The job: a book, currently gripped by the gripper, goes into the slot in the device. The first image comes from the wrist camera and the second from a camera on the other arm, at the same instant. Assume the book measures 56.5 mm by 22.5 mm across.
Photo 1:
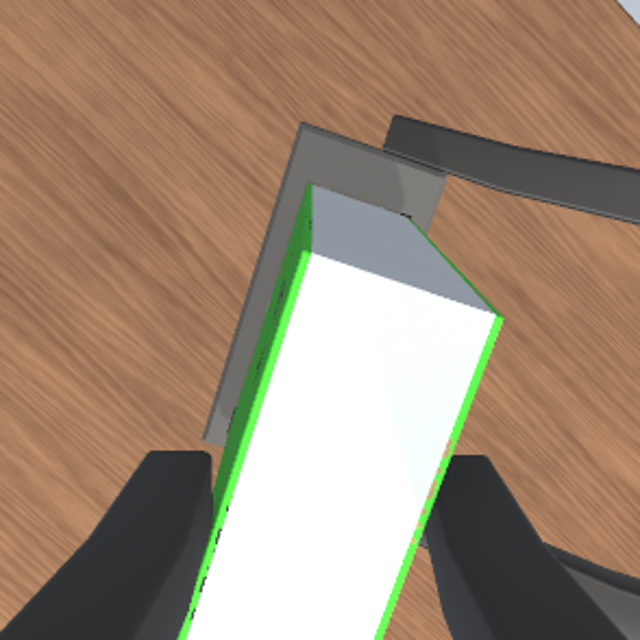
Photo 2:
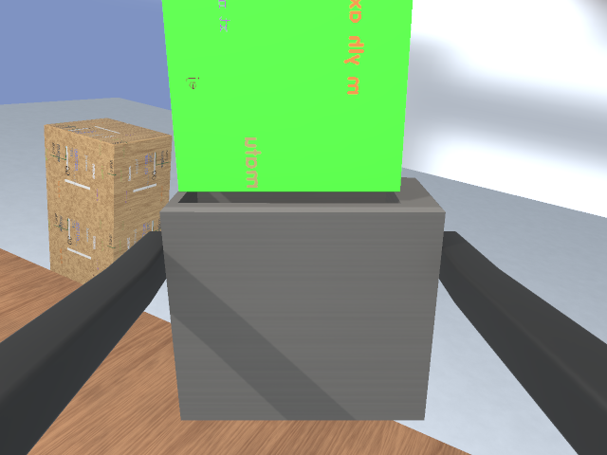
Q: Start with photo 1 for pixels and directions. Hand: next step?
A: It's lined up and straight, so guide it straight in.
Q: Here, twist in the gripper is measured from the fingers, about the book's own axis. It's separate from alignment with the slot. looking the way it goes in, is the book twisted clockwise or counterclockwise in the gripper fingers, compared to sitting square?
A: clockwise
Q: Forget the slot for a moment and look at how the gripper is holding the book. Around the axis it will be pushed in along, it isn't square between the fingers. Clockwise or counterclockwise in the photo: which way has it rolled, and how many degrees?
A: clockwise, 17 degrees
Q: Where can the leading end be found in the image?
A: x=316, y=330
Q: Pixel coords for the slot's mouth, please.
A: x=316, y=327
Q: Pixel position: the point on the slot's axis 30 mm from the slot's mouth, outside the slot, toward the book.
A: x=317, y=355
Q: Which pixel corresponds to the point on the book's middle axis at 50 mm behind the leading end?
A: x=317, y=382
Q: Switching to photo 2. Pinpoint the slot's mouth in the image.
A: x=290, y=190
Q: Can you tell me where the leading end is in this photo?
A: x=290, y=181
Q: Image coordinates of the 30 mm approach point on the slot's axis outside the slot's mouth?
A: x=289, y=78
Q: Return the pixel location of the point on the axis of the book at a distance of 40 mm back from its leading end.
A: x=288, y=25
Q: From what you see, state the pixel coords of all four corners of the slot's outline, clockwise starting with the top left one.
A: x=196, y=180, x=386, y=180, x=401, y=203, x=177, y=203
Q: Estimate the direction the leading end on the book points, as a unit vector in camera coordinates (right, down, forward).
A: [0.00, 0.94, 0.34]
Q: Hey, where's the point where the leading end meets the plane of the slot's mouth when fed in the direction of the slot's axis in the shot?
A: x=290, y=190
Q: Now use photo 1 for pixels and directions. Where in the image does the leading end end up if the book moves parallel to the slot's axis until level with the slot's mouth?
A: x=316, y=327
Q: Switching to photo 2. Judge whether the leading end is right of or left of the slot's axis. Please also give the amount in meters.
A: 0.0000 m
